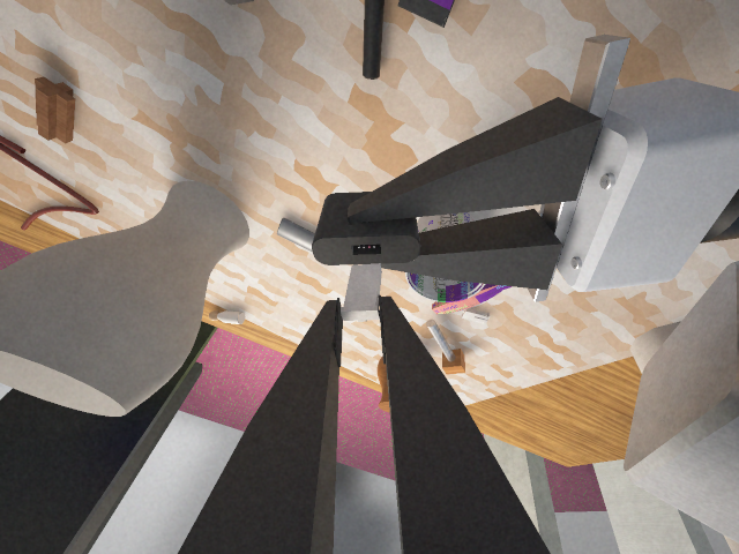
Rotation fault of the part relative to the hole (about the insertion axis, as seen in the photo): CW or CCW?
CCW

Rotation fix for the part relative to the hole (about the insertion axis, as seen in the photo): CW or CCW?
CW

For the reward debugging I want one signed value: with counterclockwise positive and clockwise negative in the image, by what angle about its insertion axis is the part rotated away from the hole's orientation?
6°

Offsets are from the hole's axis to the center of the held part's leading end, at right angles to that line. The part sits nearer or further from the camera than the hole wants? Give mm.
Further, 4 mm.

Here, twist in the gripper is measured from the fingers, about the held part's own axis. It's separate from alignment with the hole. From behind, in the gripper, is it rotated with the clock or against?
against

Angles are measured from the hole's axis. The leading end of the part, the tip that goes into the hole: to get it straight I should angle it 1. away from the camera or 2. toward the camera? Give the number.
1

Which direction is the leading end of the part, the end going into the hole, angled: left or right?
right

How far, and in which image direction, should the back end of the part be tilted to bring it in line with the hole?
4° to the right
